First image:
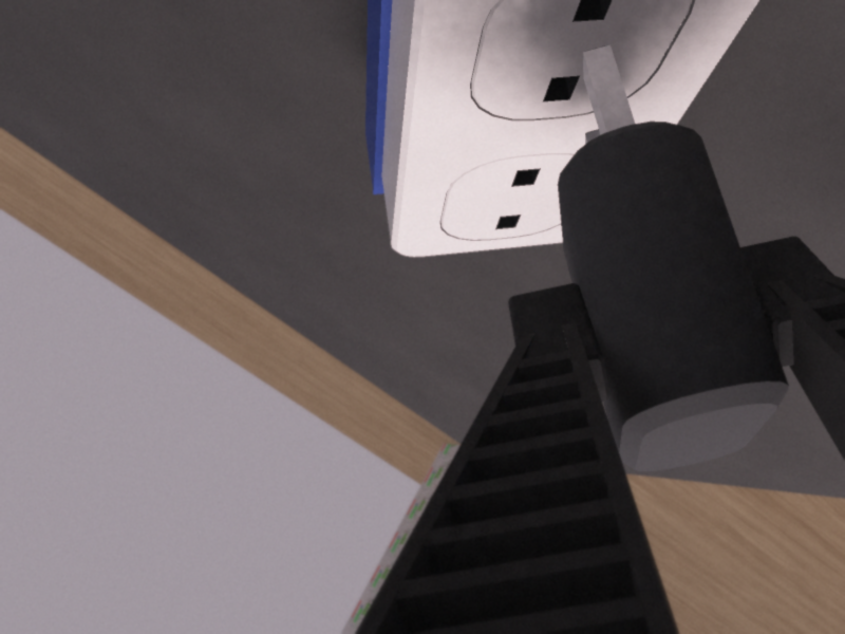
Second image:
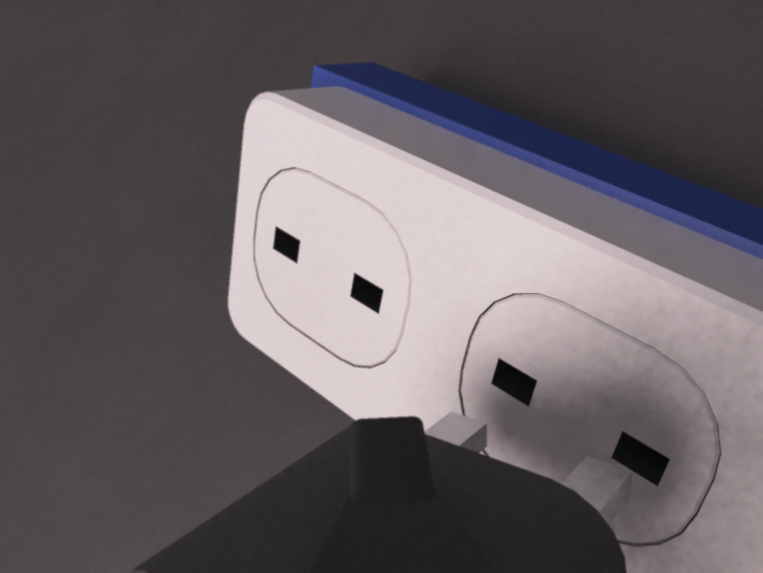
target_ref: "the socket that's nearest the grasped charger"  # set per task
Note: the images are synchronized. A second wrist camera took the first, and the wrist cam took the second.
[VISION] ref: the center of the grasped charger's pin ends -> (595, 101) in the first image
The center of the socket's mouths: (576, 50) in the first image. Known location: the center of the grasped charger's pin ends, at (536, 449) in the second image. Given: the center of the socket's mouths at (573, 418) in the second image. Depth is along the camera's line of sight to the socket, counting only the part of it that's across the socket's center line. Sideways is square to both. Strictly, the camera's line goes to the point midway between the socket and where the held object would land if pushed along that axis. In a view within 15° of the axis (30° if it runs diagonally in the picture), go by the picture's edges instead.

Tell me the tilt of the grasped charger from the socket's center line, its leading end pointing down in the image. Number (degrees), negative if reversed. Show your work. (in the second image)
Leading end at (536, 449)
10 mm back along its center line: (500, 483)
If it were straight, that would be at (497, 478)
The difference has a component of 5.6 px down in the image
At about 7.82 px/mm, that's 5.6 / 7.82 = 0.7 mm
Its rear end leans asin(0.7 / 10) = 4° that way, so its leading end points up in the image
So: -4
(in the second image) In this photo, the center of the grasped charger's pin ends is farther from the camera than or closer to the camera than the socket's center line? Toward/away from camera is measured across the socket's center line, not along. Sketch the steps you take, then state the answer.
The second image: leading end at (536, 449), socket at (573, 418)
The first image: leading end at (595, 101), socket at (576, 50)
Let g be the gap along the axis, d the offset away from the second image's camera, and s the offset downward in the second image
s ≈ 0.3 mm
In the second image it looks 6.9 mm out along the axis: 0.61 g + 0.8 d = 6.9
In the first image it looks 8.5 mm out along the axis: 0.84 g + 0.4 d - 0.37 s = 8.5
Solving: g = 9.6 mm, d = 1.3 mm
So: Farther
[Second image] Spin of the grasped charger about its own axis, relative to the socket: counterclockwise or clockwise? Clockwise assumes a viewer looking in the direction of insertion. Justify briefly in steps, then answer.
Across its leading end, its midline runs from (453, 421) to (633, 481)
Matched to the socket, that would run from (455, 401) to (627, 504)
So it's rolled about 15° counterclockwise
So: Counterclockwise
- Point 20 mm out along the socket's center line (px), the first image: (601, 158)
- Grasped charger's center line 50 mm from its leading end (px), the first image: (685, 398)
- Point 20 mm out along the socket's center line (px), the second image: (500, 473)
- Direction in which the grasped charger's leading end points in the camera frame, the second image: [0.62, -0.30, 0.72]
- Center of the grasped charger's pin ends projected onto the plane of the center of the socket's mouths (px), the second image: (568, 424)
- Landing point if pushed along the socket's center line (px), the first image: (584, 50)
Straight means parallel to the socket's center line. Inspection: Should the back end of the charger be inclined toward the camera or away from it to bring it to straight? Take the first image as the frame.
The back end should be inclined 3° away from the camera.
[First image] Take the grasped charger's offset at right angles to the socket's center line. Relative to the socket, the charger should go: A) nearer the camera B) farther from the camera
A
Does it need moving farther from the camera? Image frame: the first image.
No.
